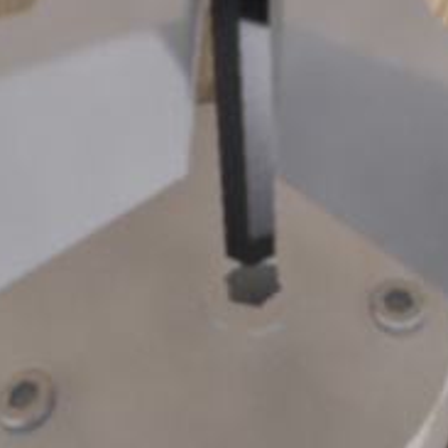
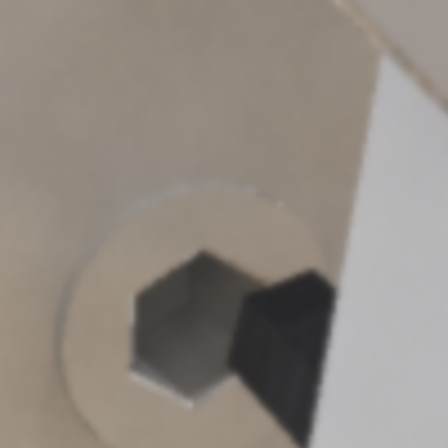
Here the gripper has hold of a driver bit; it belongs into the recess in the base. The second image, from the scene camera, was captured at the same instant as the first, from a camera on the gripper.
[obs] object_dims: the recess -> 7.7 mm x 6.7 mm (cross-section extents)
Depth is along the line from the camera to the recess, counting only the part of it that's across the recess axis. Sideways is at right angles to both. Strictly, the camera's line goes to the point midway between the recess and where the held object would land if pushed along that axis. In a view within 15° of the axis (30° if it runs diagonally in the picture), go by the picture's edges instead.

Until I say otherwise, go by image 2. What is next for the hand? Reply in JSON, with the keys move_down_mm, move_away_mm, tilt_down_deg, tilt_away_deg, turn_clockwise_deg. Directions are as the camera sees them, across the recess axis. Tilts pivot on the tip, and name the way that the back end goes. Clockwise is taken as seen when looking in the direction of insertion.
{"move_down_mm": 2.5, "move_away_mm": 2.5, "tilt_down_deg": -5, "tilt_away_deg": 4, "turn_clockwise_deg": -10}
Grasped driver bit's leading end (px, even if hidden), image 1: (250, 247)
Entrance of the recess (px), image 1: (253, 280)
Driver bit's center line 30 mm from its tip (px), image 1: (240, 29)
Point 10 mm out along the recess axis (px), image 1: (242, 225)
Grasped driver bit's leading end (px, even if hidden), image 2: (291, 333)
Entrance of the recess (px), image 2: (199, 328)
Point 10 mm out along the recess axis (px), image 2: (294, 405)
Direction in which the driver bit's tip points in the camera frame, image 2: [-0.19, -0.32, 0.93]
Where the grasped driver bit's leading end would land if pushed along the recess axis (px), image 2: (197, 259)
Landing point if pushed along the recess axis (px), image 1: (261, 303)

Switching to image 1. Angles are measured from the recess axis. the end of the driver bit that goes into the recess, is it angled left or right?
left

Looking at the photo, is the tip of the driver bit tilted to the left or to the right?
To the left.

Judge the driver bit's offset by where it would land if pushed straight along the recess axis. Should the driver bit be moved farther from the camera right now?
Yes

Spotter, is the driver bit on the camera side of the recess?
Yes
